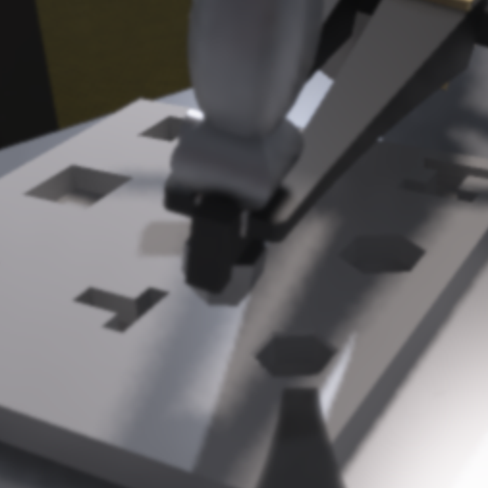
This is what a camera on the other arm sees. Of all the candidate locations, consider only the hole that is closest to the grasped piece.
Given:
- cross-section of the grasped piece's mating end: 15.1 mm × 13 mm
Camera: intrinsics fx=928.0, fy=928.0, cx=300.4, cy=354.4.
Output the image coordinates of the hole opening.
[294, 352]

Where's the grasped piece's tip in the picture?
[220, 290]

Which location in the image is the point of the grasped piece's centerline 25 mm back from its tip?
[236, 171]

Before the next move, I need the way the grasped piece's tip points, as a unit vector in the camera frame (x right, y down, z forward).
[-0.16, 0.75, 0.64]

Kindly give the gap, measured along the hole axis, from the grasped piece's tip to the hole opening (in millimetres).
20 mm

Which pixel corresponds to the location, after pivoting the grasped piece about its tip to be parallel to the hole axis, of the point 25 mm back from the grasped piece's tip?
[209, 163]

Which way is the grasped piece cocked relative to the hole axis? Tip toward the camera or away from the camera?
away

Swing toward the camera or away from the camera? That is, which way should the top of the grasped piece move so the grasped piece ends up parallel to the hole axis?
away

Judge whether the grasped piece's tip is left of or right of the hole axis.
left

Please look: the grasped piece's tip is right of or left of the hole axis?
left

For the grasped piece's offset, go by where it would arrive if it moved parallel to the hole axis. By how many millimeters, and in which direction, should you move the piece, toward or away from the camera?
7 mm away from the camera

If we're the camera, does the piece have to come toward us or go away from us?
away from us

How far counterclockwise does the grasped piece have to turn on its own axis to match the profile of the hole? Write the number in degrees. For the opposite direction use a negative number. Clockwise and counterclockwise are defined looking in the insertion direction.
-9

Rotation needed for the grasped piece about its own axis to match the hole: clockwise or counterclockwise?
clockwise

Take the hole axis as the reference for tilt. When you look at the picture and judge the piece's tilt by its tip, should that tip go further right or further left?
The tip should go further right.

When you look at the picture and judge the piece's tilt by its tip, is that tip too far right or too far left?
The tip is too far left.
